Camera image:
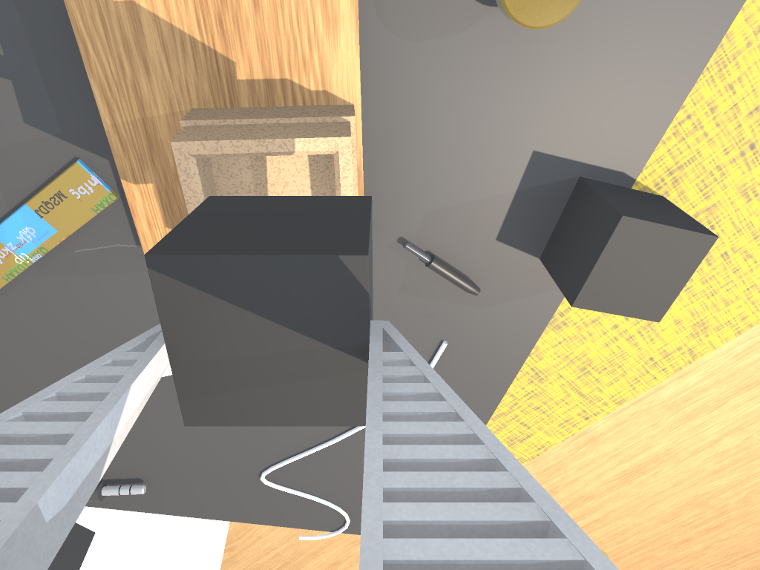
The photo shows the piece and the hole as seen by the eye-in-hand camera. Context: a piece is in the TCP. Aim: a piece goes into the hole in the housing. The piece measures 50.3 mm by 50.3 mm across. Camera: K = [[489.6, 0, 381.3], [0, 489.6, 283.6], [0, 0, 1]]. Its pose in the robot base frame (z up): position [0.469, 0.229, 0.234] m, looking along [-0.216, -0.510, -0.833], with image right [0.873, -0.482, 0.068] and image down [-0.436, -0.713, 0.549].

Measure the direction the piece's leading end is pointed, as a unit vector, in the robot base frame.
[0.00, -0.14, -0.99]
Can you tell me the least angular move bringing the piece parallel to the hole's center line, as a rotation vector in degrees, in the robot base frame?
[8, 0, 0]
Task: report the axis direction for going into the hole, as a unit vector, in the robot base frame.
[0.00, 0.00, -1.00]
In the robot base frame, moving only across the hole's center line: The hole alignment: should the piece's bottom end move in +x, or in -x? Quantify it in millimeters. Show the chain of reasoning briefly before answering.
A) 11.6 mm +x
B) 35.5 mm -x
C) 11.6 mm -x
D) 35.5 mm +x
Move right ≈ -11.8 mm, along [0.71, -0.71, 0.00]
Move away from the camera ≈ 4.6 mm, along [-0.71, -0.71, 0.00]
x: -11.8 × 0.71 + 4.6 × -0.71 = -11.6 mm
Answer: C
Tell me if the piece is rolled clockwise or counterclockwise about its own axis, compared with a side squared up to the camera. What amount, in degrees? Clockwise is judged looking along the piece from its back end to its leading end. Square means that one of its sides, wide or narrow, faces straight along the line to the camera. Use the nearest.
22° counterclockwise
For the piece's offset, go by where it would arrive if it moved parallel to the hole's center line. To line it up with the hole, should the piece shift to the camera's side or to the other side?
the other side
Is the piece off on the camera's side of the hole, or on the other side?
the camera's side
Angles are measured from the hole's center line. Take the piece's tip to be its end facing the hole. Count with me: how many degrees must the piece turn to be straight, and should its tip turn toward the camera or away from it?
6 degrees, toward the camera.
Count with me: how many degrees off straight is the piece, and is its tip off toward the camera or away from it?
6 degrees, away from the camera.
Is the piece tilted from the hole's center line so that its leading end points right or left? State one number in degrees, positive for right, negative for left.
6
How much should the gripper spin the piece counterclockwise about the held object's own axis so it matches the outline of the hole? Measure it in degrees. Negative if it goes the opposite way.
1
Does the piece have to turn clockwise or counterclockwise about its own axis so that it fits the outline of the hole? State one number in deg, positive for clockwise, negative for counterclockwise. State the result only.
-1
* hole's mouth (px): [273, 220]
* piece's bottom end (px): [297, 269]
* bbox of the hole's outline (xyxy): [194, 155, 340, 277]
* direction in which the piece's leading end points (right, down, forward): [0.00, -0.45, 0.89]
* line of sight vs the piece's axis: 27°
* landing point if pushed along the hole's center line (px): [304, 216]
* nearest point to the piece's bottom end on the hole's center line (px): [259, 273]
